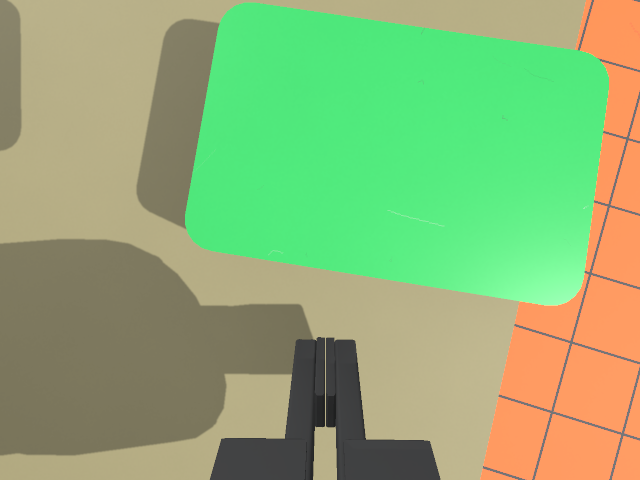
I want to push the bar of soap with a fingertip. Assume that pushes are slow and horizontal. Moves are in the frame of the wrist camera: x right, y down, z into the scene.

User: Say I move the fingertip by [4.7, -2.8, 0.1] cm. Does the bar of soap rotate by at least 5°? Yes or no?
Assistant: Yes

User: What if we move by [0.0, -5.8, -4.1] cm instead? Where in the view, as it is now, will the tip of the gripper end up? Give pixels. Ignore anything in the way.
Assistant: [329, 49]

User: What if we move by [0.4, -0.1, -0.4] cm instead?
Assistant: [341, 352]

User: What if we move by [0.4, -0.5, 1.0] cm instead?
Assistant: [340, 324]

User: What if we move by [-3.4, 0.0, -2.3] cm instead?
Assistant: [159, 385]
